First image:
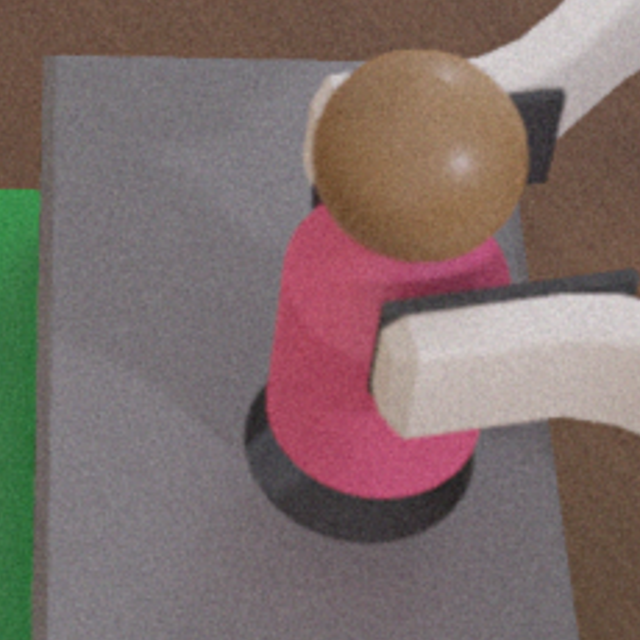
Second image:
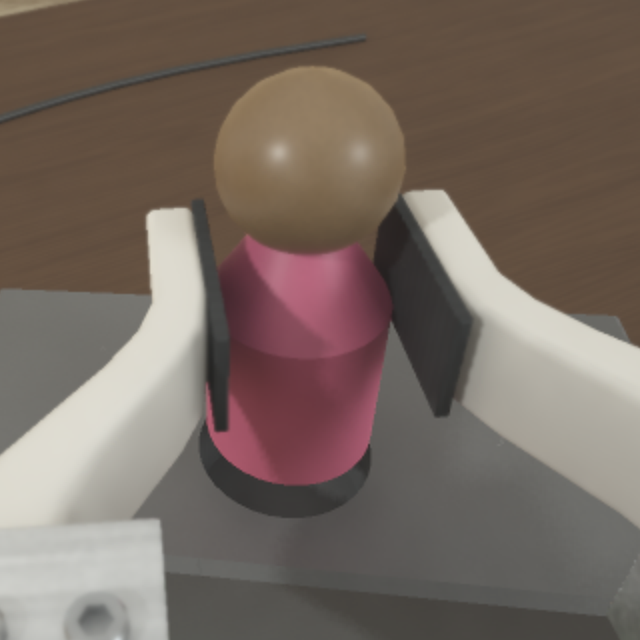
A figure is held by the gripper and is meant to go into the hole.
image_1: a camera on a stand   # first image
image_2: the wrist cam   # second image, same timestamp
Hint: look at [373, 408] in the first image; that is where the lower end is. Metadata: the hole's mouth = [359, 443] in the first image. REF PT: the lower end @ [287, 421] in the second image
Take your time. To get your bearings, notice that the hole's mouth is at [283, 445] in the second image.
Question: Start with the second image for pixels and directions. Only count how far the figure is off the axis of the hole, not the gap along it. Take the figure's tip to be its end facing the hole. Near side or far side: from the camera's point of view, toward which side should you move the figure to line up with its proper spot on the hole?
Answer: Far side
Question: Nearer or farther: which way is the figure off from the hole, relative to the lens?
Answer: Nearer
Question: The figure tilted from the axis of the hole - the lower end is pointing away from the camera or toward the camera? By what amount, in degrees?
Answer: 0°
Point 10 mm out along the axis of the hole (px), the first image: [368, 390]
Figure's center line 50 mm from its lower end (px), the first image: [429, 102]
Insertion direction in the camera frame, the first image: [-0.04, 0.68, 0.73]
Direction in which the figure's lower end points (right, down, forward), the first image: [-0.04, 0.69, 0.73]
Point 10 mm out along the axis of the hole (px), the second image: [287, 398]
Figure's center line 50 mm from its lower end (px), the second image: [312, 96]
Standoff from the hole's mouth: 6 mm
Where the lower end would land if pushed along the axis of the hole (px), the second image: [285, 449]
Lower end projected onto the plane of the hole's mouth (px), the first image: [366, 441]
